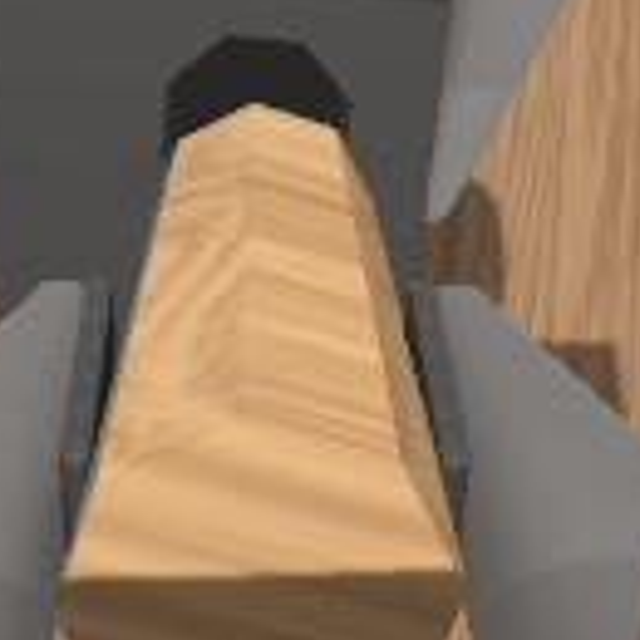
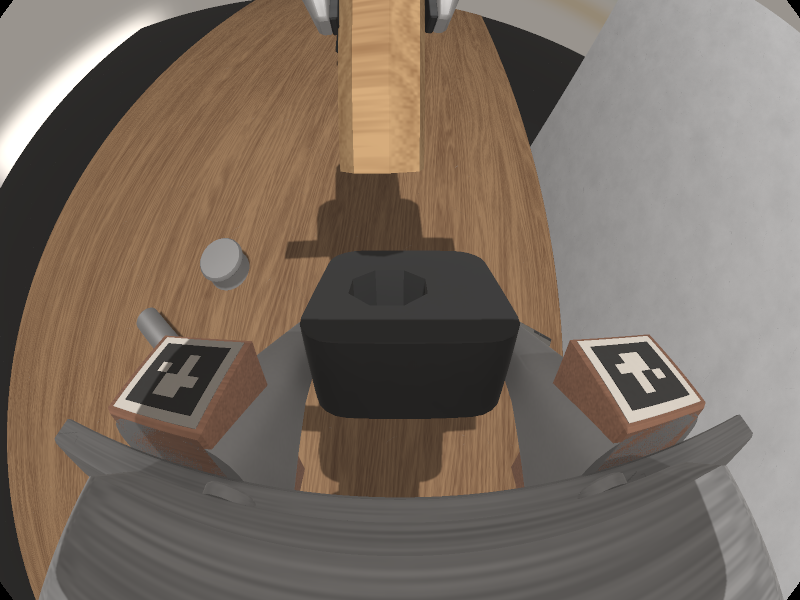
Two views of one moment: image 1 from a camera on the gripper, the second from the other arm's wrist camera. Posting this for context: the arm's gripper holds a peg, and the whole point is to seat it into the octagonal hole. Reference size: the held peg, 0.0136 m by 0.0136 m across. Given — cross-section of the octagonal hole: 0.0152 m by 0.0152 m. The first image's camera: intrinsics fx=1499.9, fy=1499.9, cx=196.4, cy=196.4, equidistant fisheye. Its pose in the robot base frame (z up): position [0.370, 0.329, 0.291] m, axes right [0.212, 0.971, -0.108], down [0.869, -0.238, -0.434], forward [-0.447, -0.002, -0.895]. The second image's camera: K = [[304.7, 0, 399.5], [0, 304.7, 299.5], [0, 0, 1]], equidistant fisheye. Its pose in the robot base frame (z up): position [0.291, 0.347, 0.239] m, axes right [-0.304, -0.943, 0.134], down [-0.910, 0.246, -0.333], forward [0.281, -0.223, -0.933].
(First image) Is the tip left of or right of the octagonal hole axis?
right
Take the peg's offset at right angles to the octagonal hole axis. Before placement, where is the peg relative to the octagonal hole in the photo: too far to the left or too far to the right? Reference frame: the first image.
It's too far to the right.
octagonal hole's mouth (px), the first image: (255, 129)
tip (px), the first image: (263, 210)
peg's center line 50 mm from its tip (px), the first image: (259, 588)
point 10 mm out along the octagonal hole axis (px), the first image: (254, 159)
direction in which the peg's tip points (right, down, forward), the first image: [0.04, -0.26, 0.96]
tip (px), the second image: (382, 169)
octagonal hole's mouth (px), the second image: (388, 285)
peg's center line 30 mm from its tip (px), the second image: (382, 10)
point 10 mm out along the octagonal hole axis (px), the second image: (387, 237)
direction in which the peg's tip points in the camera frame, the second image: [0.00, 0.87, 0.50]
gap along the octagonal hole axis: 22.7 mm
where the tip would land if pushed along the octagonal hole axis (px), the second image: (385, 285)
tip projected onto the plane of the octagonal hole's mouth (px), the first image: (263, 134)
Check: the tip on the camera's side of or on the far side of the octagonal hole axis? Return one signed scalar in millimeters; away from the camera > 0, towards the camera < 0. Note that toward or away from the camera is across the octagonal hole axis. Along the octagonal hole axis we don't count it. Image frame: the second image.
0.4
